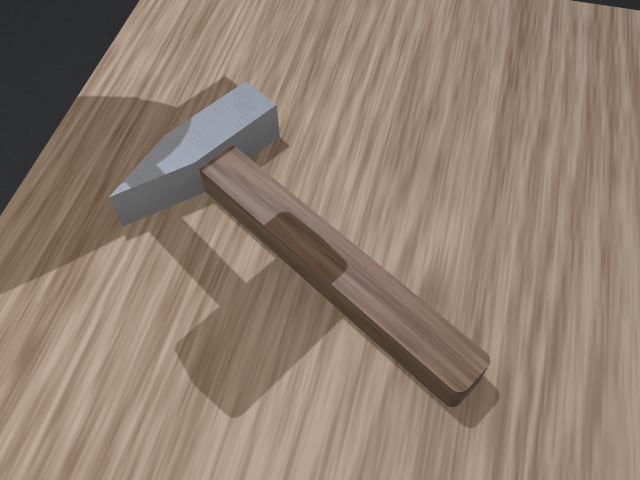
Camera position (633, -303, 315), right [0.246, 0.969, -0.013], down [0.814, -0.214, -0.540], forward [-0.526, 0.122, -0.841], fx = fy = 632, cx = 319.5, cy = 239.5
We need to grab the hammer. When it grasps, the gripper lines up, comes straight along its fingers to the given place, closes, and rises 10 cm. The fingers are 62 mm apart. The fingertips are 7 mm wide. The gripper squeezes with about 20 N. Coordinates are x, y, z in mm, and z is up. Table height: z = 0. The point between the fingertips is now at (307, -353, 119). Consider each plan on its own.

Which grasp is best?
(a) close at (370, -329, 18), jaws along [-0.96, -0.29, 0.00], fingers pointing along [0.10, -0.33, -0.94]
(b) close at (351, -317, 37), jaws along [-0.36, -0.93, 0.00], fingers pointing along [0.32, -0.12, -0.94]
(a)
